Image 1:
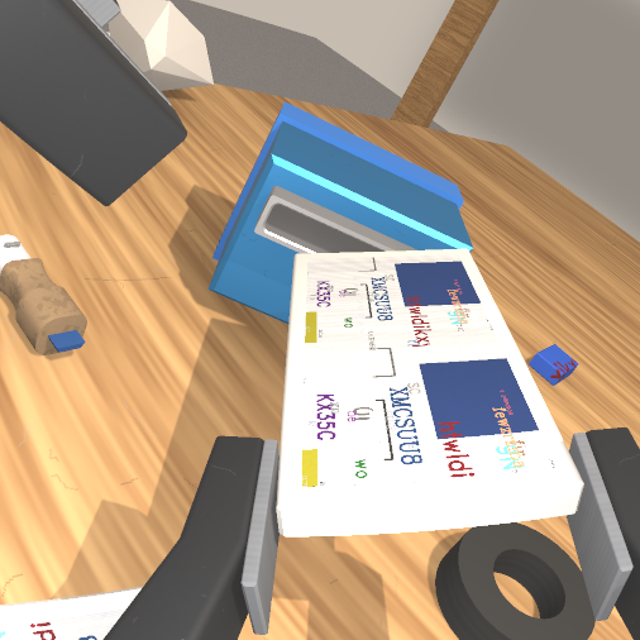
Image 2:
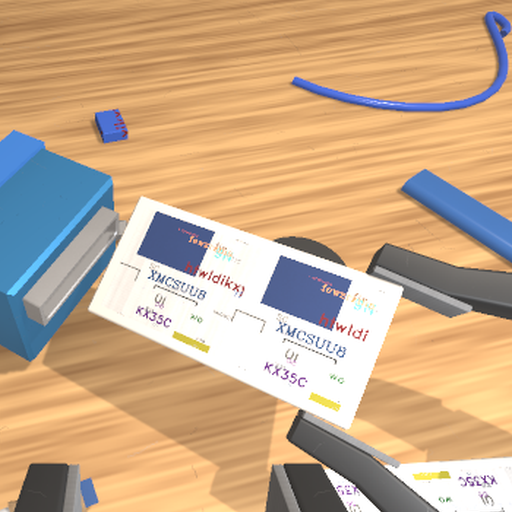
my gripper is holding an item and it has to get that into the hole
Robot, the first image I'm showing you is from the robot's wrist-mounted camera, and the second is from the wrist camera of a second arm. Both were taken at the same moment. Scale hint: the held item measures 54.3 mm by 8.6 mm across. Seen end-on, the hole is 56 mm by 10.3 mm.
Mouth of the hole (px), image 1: (346, 251)
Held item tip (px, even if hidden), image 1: (382, 263)
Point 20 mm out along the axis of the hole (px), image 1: (346, 281)
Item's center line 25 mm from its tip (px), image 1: (390, 300)
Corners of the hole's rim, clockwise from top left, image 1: (275, 203), (428, 272), (414, 296), (262, 229)
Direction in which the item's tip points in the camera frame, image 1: [-0.06, -0.31, 0.95]
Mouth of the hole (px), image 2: (83, 266)
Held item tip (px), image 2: (116, 254)
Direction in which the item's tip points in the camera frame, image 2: [-0.86, -0.35, 0.36]
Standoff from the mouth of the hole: 12 mm
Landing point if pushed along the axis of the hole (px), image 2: (93, 243)
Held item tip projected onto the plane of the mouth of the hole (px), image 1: (380, 246)
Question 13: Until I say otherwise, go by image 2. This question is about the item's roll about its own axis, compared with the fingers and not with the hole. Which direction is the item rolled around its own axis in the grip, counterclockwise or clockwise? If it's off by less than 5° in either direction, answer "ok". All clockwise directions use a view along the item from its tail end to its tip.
ok
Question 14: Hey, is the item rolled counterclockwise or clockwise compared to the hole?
Counterclockwise
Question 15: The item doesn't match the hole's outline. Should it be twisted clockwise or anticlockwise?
clockwise
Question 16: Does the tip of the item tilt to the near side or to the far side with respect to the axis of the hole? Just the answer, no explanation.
Far side
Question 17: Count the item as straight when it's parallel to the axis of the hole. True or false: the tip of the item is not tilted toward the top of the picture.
True
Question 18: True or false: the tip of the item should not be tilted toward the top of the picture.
False
